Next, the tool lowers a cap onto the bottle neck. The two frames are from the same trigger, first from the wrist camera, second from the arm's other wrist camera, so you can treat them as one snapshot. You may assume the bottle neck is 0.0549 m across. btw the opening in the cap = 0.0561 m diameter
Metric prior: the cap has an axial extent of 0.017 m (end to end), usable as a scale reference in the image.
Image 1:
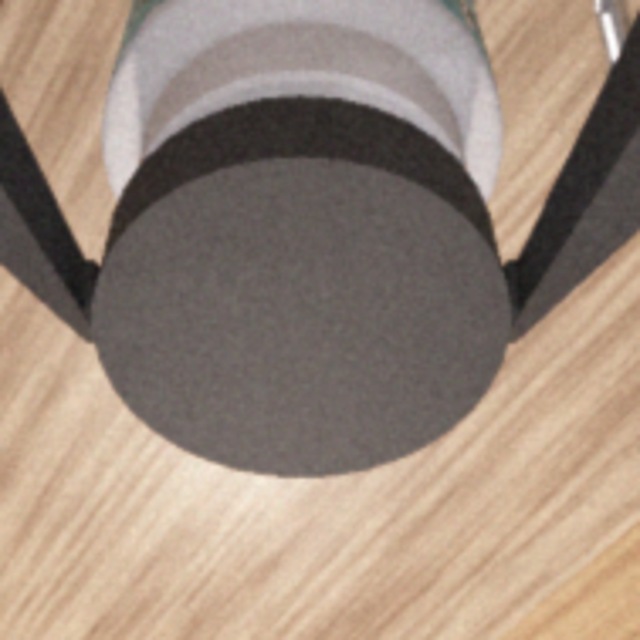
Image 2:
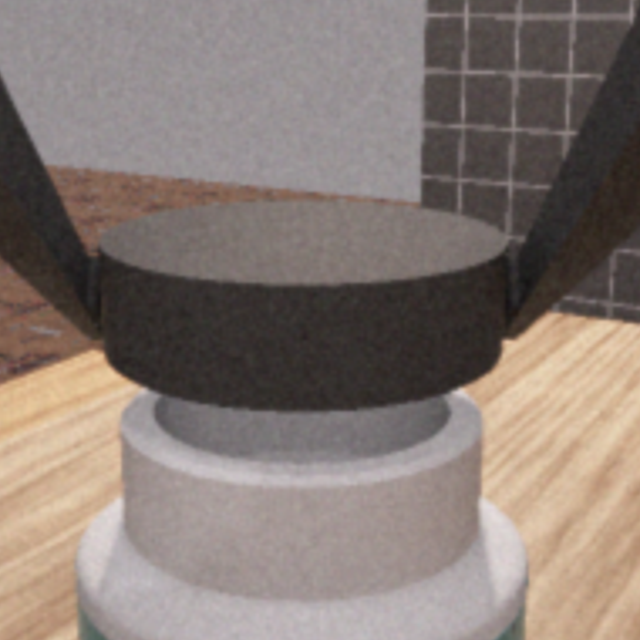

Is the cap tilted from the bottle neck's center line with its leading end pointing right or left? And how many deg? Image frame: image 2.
0°

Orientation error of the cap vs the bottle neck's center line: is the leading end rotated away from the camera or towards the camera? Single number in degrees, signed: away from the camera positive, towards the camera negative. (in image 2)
0
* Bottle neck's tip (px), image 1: [302, 228]
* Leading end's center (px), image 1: [301, 266]
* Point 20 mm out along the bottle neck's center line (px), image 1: [302, 307]
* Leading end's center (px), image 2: [303, 343]
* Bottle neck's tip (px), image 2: [301, 405]
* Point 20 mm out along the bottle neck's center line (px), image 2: [302, 277]
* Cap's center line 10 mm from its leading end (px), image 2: [303, 278]
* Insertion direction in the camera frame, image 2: [0.00, 0.97, 0.26]
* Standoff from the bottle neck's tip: 9.8 mm
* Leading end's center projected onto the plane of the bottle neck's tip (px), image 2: [303, 405]
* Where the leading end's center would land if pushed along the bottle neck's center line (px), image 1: [301, 230]
